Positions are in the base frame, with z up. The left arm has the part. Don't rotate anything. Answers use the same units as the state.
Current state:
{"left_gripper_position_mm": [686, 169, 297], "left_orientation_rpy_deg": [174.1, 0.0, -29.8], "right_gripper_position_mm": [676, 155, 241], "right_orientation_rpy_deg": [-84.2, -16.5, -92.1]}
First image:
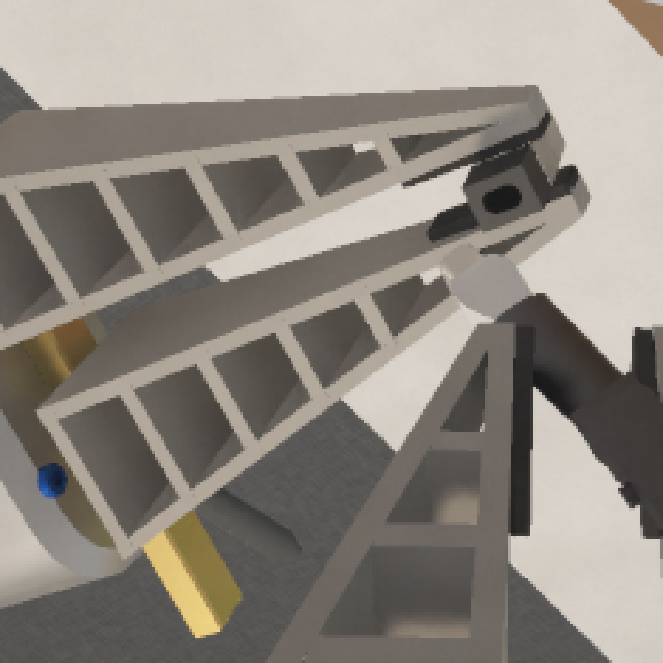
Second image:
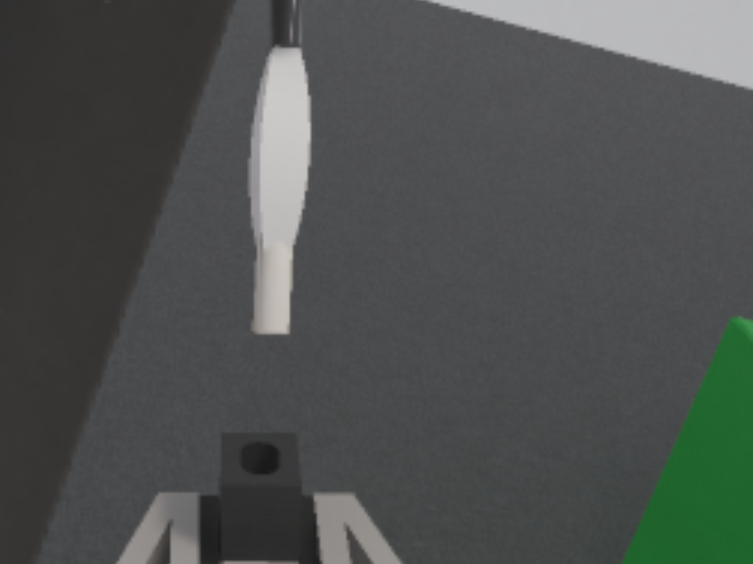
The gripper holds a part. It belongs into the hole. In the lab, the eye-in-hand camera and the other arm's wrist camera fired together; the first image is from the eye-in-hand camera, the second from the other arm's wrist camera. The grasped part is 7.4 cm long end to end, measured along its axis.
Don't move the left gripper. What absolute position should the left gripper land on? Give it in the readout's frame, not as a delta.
[686, 169, 297]
